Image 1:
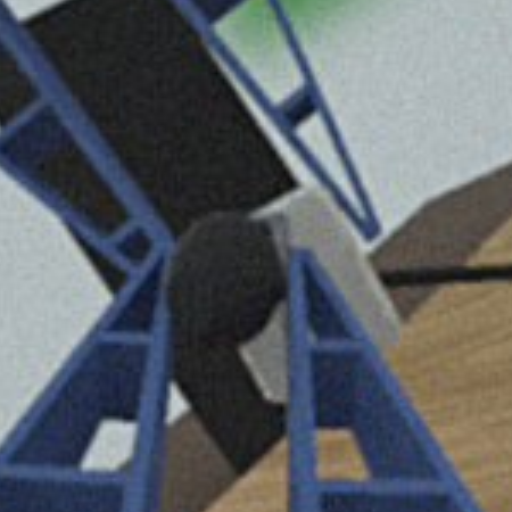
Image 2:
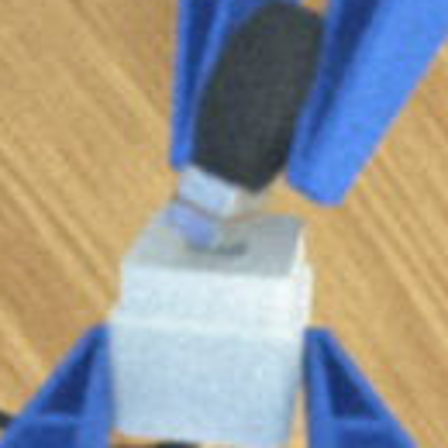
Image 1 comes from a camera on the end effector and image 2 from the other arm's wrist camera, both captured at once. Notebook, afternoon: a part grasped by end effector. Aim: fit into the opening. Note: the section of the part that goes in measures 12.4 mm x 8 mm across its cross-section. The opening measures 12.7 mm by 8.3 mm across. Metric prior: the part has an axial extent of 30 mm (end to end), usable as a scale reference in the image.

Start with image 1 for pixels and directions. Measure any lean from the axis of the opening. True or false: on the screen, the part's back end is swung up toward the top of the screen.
False
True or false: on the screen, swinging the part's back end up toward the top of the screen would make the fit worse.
False
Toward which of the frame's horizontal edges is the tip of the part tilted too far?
Toward the top edge
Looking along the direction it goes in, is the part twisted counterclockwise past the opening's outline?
No.
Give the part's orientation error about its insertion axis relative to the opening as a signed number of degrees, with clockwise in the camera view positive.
22.6°
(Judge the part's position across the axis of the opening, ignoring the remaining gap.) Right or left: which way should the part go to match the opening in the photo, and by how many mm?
Right, 3.6 mm
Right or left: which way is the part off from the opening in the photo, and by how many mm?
Left, 3.6 mm
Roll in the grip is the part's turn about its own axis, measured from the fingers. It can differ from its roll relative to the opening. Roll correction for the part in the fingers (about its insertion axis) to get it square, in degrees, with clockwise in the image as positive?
10.9°
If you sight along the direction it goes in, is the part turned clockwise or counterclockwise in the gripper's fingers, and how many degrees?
Counterclockwise, 10.9 degrees
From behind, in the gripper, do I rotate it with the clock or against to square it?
with
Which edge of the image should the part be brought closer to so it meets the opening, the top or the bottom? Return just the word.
bottom
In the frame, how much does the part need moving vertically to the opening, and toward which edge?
6.7 mm, toward the bottom edge
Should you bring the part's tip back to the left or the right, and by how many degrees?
The left, 14.7°
